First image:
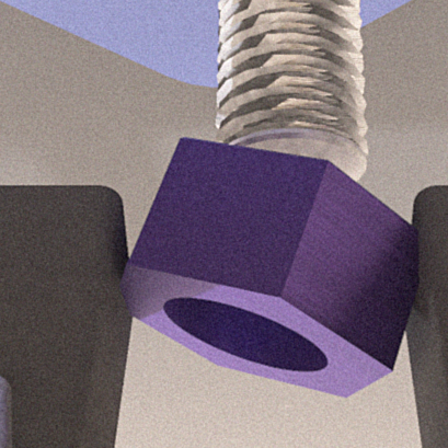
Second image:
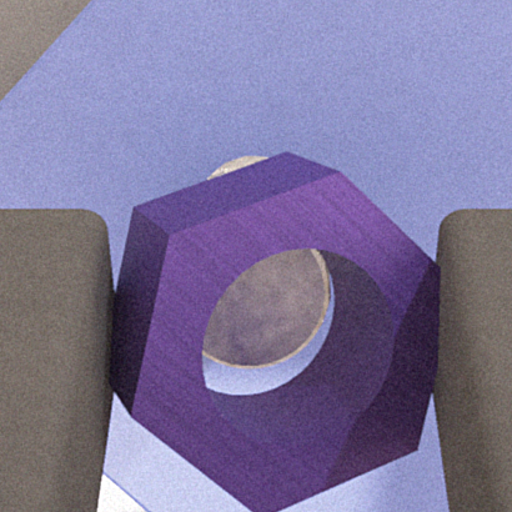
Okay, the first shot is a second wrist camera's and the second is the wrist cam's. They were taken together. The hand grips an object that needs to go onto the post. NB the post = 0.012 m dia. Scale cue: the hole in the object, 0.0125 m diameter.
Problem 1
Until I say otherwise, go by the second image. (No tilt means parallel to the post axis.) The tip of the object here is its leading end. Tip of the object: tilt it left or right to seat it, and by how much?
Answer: Right by 19°
